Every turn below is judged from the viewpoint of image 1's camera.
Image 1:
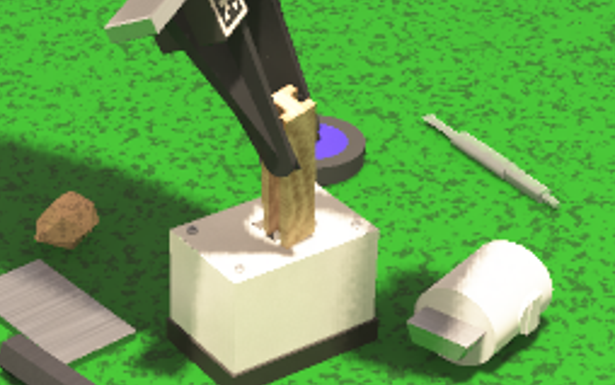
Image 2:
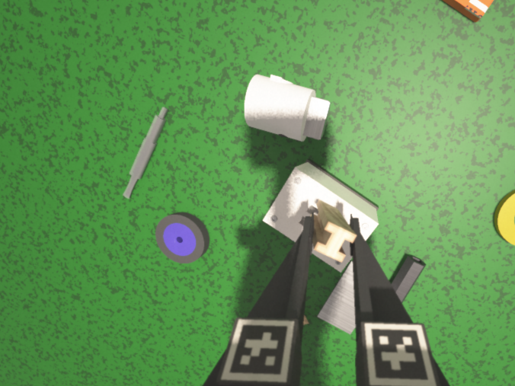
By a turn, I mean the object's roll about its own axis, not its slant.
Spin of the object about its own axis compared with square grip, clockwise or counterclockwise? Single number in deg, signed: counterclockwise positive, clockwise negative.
-26
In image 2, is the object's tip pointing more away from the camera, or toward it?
Away
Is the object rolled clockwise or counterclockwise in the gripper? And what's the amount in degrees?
Clockwise, 26°
